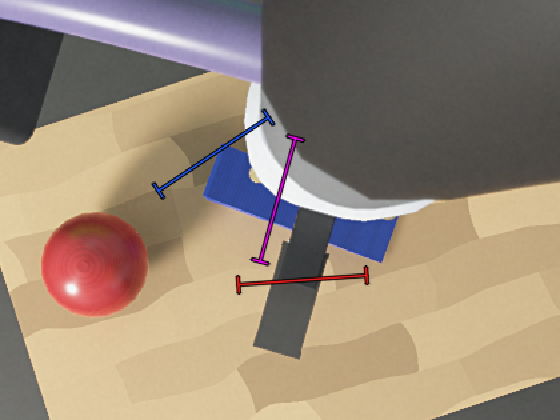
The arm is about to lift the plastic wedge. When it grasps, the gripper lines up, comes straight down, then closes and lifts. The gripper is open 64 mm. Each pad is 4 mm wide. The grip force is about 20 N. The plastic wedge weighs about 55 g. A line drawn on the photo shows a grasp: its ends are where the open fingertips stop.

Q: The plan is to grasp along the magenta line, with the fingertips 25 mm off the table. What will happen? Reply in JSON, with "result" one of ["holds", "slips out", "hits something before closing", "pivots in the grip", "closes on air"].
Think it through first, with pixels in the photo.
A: Open fingertips: (260, 261) and (295, 138)
Way in: clear.
The fingers overlap it by 6 mm from their tips.
Width at the pads: 26 mm
Once gripped, the pads press on it head-on.
Weight: about 55 g
Center of mass: (278, 197), 2 mm horizontally from the middle of where it's gripped
The pads can hold that.
Answer: {"result": "holds"}
